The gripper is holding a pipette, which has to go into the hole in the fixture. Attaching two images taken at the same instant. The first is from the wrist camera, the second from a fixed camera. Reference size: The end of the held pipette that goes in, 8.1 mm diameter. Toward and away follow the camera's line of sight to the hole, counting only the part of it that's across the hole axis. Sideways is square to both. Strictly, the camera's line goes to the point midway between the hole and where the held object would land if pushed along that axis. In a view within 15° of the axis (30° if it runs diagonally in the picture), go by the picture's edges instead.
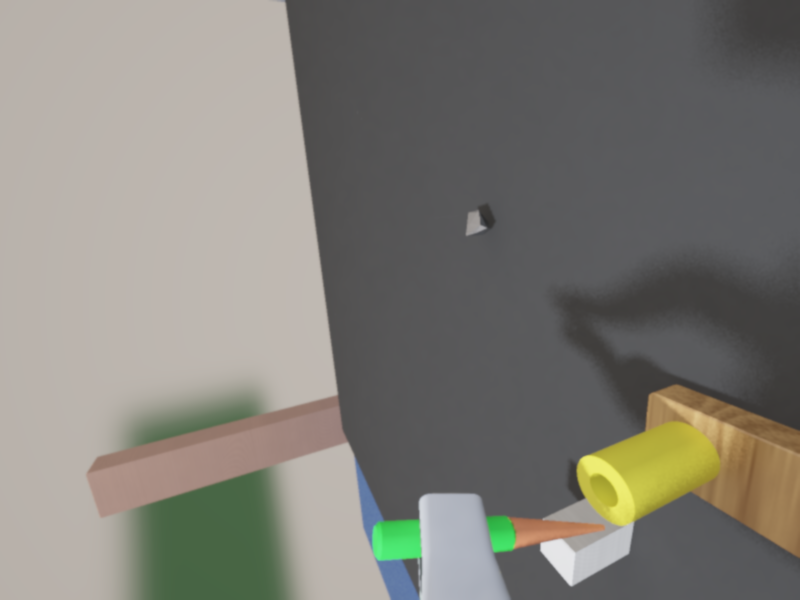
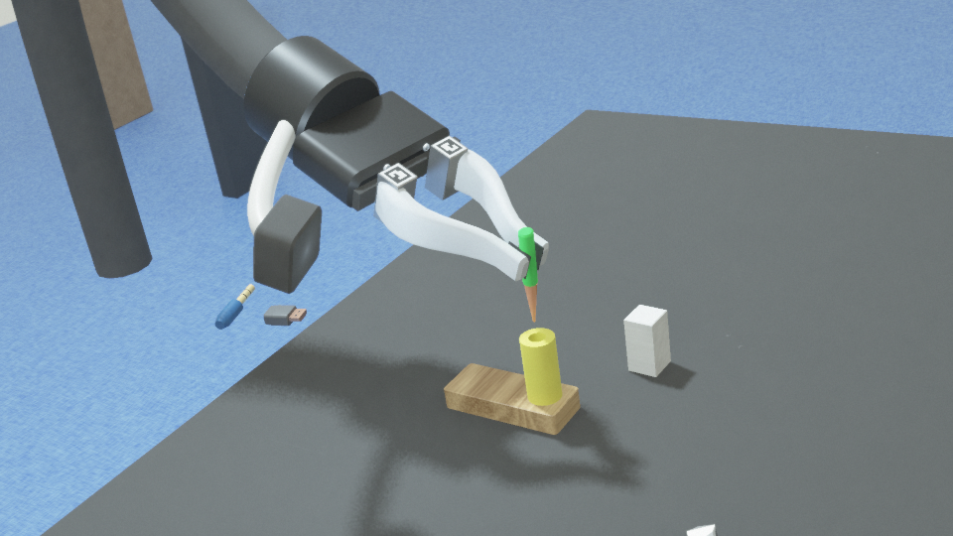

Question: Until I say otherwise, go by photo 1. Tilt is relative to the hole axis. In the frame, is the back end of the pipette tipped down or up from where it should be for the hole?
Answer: up
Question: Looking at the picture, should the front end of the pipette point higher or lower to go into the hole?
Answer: higher
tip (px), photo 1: (603, 527)
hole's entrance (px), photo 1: (603, 489)
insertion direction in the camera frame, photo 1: [0.92, -0.16, 0.35]
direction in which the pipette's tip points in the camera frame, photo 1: [0.97, 0.09, 0.23]
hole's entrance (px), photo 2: (537, 337)
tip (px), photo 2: (534, 321)
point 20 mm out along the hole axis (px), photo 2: (533, 309)
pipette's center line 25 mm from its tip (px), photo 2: (531, 292)
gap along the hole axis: 6.2 mm
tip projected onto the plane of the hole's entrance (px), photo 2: (535, 329)
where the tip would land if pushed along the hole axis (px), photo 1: (617, 520)
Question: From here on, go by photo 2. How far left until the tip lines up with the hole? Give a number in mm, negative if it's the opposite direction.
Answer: -0.4
